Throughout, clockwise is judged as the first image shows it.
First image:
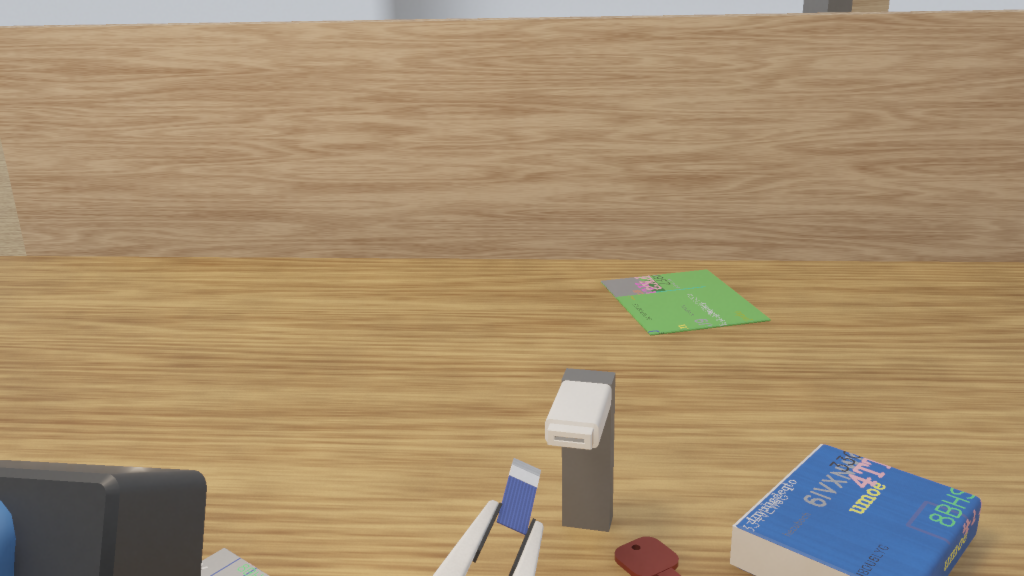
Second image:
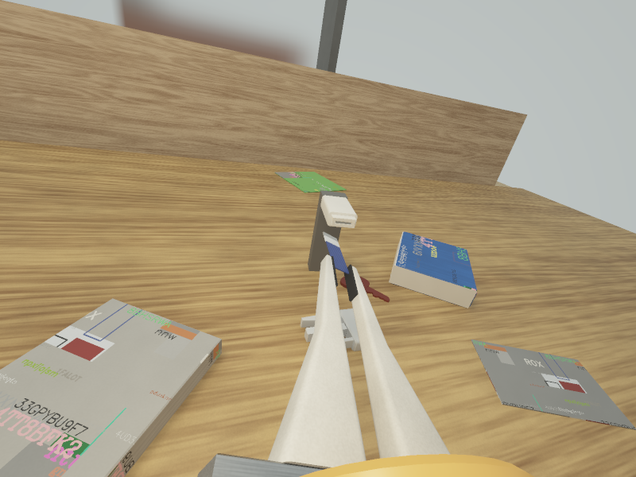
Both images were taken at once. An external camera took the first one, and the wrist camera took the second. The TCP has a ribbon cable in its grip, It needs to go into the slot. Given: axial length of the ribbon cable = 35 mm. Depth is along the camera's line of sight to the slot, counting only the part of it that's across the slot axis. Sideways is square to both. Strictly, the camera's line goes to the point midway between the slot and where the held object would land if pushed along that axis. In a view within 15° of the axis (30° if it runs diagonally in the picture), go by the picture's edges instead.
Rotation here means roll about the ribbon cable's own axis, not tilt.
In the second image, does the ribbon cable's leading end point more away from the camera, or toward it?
away

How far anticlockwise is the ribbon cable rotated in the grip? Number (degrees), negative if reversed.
-5
